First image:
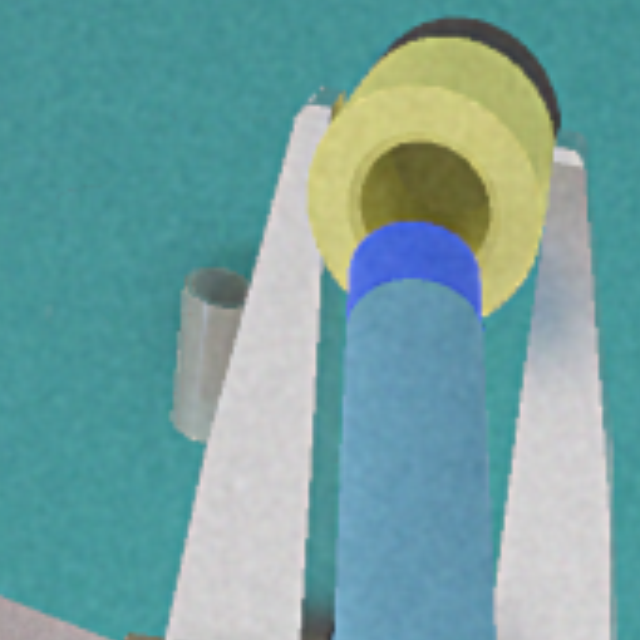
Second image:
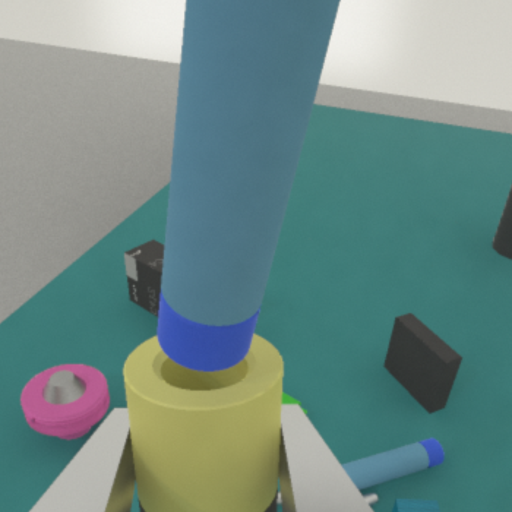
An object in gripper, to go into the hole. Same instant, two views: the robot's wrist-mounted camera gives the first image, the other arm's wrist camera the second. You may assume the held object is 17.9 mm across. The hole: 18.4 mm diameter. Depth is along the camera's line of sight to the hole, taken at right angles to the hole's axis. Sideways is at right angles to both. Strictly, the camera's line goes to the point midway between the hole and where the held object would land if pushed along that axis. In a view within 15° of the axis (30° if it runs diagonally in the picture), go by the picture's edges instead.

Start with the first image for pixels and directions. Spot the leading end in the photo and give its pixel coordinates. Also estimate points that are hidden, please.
(414, 274)

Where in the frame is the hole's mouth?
(424, 213)

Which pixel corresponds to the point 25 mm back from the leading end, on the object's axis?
(415, 399)

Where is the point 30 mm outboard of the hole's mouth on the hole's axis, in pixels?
(391, 286)

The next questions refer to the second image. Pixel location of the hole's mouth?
(204, 361)

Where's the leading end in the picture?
(204, 338)

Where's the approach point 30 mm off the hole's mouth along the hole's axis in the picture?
(199, 222)

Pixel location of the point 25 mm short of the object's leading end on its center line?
(222, 233)

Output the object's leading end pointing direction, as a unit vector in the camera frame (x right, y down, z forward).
[-0.21, 0.70, 0.68]

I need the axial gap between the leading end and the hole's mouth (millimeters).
8.6

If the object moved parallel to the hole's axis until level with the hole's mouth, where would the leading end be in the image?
(205, 376)

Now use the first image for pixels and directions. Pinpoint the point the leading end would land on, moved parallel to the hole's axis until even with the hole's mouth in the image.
(423, 254)

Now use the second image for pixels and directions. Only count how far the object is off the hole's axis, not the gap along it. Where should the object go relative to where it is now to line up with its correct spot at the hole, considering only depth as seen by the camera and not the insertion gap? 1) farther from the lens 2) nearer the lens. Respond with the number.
1

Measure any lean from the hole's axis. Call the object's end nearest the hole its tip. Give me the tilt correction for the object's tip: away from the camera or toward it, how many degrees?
Toward the camera, 18°

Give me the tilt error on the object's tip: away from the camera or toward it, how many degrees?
Away from the camera, 18°

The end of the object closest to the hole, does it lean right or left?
It leans left.

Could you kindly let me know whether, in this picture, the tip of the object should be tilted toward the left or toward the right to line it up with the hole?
The tip should be tilted toward the right.
